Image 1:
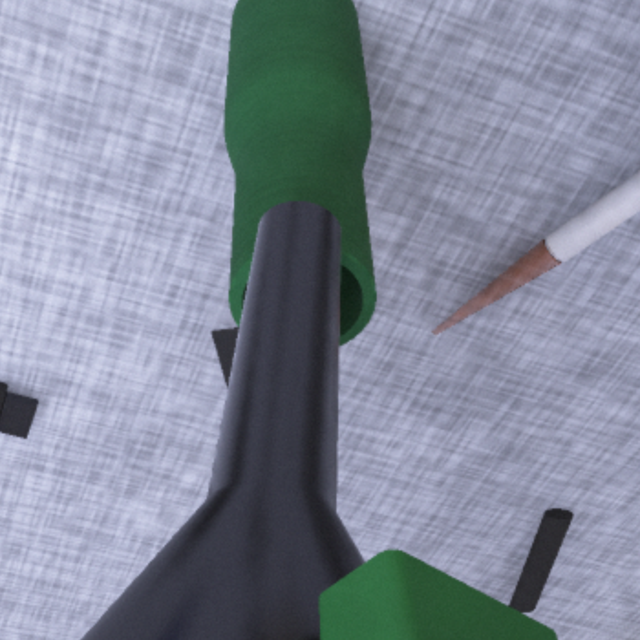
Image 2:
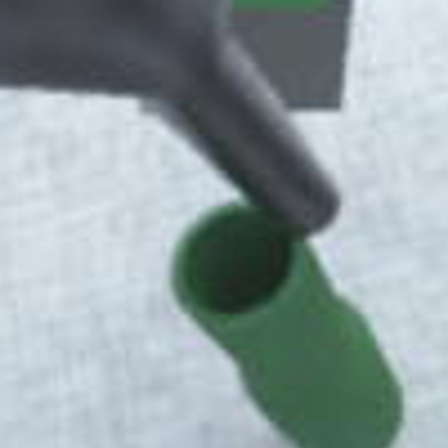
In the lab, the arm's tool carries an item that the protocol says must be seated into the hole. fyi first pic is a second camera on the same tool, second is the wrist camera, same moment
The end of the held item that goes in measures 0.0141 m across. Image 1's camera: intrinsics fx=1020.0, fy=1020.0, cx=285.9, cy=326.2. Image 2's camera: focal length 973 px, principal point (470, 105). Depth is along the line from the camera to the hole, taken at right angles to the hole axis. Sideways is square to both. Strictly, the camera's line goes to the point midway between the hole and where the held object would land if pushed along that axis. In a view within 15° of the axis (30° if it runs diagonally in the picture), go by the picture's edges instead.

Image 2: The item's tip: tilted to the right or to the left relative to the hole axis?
Right
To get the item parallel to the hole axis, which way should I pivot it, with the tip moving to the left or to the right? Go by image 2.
Left
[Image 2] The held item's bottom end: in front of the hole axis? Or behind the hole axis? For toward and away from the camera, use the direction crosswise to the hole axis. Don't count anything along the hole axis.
Behind
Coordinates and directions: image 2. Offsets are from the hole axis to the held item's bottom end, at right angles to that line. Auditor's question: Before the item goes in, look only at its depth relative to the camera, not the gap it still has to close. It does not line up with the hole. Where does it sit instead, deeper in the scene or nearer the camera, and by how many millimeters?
Deeper in the scene, 1.2 mm
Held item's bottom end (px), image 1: (299, 232)
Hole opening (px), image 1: (302, 302)
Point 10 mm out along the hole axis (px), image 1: (303, 349)
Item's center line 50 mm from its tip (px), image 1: (265, 565)
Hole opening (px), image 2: (237, 260)
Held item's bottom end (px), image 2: (307, 205)
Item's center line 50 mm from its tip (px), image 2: (145, 19)
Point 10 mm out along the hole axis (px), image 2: (218, 233)
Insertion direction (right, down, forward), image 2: [0.08, 0.52, 0.85]
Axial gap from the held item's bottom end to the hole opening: 1.0 mm
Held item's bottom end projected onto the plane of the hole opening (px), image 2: (309, 208)
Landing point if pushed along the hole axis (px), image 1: (299, 227)
